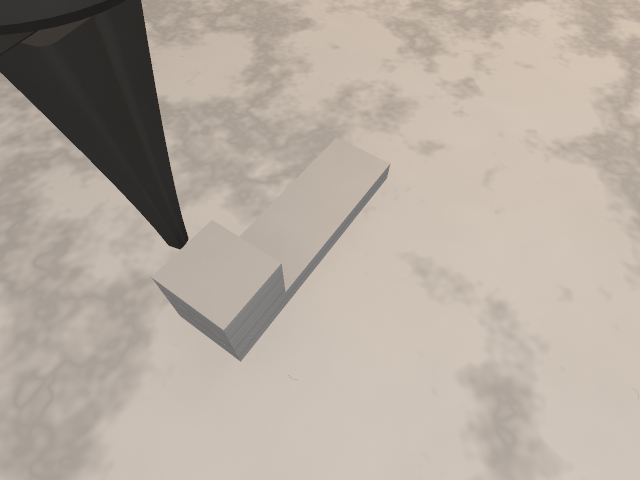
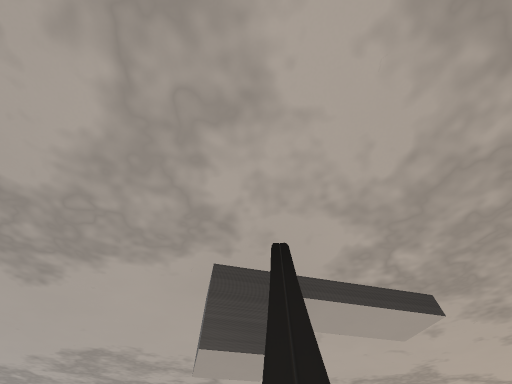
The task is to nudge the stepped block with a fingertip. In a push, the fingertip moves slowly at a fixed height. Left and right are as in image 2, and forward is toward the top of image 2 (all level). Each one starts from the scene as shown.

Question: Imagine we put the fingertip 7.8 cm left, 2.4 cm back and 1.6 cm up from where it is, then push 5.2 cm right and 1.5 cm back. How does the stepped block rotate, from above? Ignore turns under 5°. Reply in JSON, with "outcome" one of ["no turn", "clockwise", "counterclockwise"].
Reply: {"outcome": "no turn"}

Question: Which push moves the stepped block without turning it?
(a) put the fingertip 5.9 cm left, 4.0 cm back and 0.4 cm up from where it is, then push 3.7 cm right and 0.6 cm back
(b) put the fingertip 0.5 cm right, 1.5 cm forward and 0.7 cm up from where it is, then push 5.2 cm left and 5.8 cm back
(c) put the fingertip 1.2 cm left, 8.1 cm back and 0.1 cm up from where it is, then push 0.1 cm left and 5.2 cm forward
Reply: (a)

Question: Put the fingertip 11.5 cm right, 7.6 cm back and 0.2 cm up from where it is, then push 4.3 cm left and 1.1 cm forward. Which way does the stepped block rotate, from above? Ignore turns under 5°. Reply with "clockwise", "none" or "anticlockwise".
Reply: none

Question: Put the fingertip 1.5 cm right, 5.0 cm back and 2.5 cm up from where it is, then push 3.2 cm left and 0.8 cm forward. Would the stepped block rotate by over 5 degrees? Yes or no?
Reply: No

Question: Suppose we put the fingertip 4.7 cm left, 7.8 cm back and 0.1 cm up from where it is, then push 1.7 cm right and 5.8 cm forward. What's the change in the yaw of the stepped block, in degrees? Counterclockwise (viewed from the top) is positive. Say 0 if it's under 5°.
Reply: -31

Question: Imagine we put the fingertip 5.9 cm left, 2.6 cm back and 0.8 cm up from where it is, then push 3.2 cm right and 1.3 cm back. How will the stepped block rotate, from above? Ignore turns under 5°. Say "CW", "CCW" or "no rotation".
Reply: no rotation
